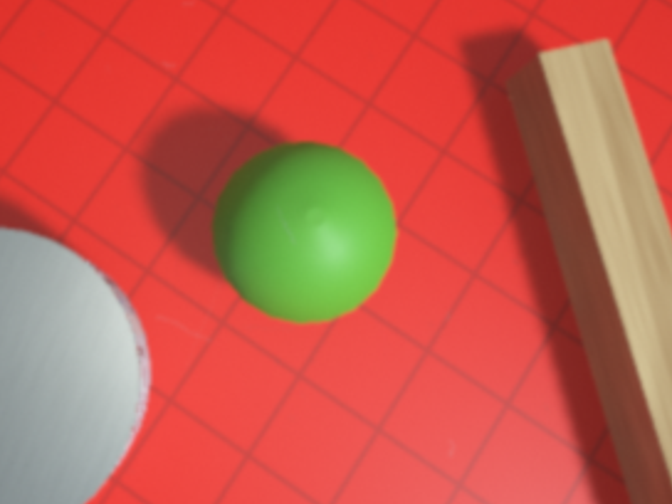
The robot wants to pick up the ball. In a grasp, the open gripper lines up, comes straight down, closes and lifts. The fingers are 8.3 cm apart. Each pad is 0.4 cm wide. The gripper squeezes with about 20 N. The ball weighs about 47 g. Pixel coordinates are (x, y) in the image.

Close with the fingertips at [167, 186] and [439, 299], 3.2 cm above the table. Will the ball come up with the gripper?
Yes.
